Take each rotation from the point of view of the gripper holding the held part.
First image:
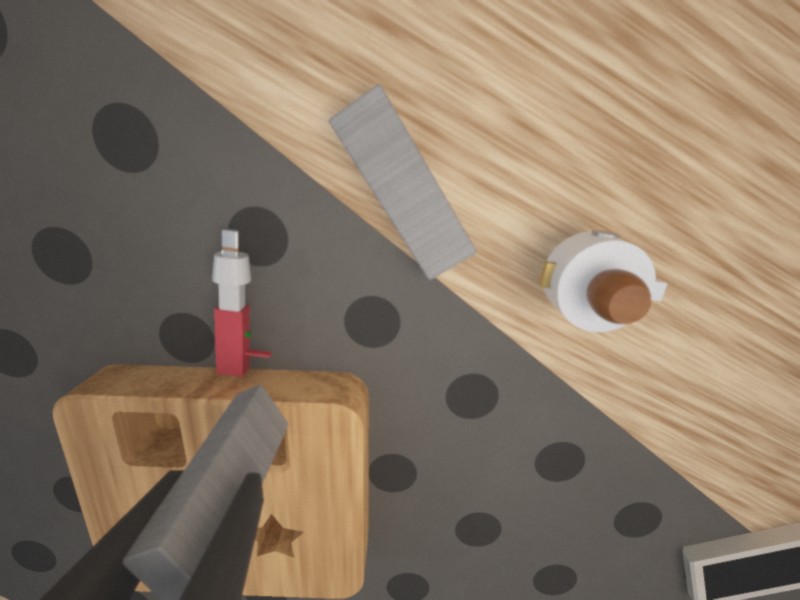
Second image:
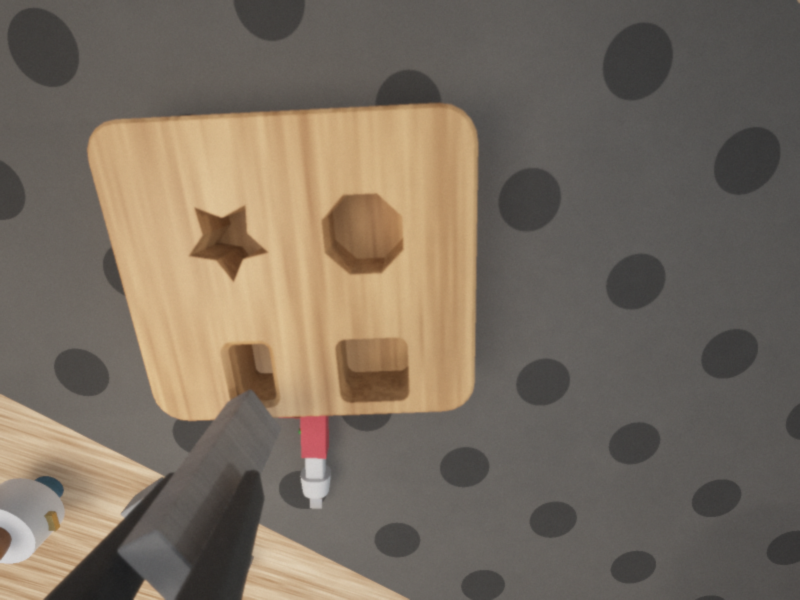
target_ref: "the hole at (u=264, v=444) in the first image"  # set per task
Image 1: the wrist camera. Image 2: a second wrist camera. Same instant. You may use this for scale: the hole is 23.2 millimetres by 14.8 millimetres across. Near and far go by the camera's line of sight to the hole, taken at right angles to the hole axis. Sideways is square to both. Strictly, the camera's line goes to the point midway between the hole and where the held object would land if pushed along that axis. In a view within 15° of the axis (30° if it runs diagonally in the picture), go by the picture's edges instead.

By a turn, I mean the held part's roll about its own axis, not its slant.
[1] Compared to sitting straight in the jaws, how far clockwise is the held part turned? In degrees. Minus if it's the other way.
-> -27
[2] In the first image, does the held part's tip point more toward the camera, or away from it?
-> away
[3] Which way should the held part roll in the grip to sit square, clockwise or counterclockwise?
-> clockwise
